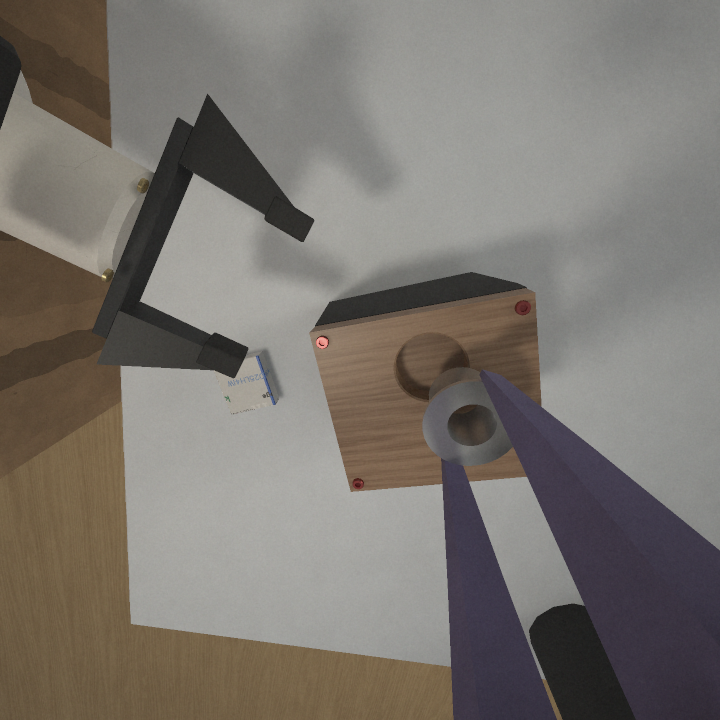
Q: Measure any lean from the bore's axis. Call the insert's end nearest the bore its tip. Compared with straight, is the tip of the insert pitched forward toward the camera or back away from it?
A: The tip is pitched forward toward the camera.
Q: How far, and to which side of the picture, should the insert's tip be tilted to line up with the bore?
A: 2° to the right
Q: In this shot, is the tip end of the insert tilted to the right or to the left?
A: It's tilted to the left.
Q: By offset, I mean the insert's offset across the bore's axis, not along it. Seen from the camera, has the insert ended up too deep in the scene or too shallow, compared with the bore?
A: Too deep
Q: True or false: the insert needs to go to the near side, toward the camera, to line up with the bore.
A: True
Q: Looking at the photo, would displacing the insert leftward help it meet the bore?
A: Yes
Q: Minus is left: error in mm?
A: 9.6 mm
